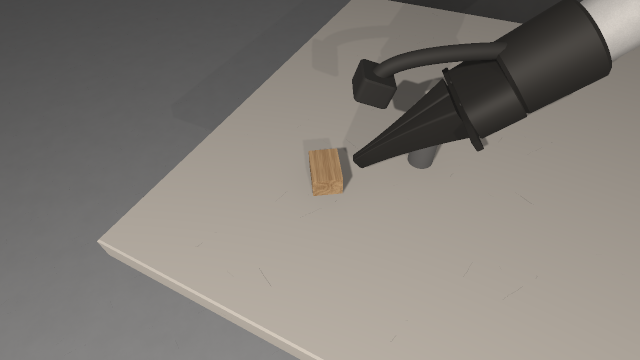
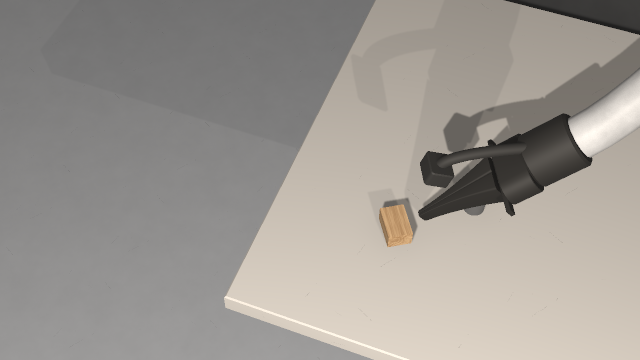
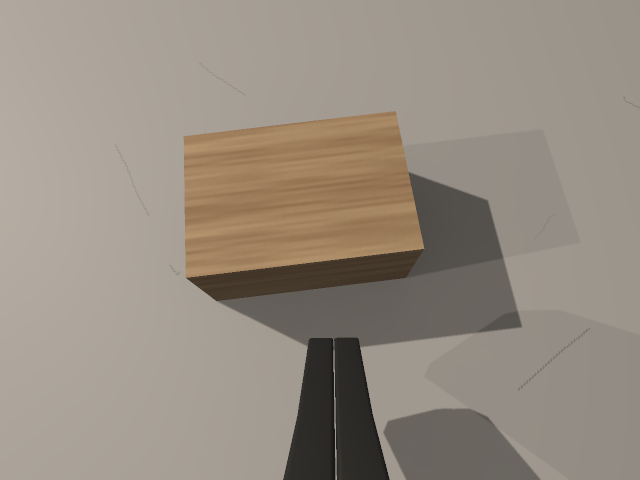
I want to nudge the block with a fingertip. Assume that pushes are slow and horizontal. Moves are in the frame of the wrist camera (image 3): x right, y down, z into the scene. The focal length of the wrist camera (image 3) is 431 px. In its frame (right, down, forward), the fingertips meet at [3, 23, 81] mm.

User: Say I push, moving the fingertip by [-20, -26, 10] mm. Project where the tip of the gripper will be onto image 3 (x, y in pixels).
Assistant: [235, 223]

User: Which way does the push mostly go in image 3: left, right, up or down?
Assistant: up

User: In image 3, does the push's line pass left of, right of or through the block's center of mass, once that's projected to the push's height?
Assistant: Left of it

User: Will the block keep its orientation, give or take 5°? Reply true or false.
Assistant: false
